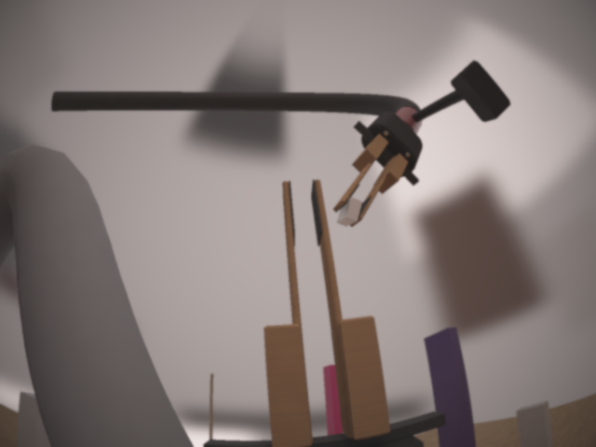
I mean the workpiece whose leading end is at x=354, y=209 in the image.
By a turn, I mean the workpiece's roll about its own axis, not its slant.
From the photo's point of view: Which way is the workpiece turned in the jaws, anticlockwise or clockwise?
anticlockwise
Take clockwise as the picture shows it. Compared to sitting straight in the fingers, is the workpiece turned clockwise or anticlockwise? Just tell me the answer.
anticlockwise
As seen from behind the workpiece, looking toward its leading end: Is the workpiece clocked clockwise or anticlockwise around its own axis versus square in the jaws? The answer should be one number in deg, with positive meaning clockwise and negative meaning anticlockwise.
22.9
